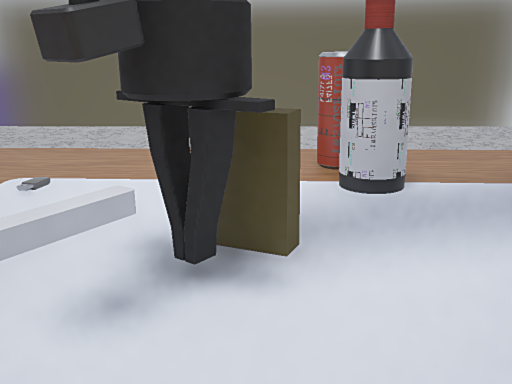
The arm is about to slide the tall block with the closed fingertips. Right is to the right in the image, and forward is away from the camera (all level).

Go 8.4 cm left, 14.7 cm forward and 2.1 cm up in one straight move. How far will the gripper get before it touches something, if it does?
All the way
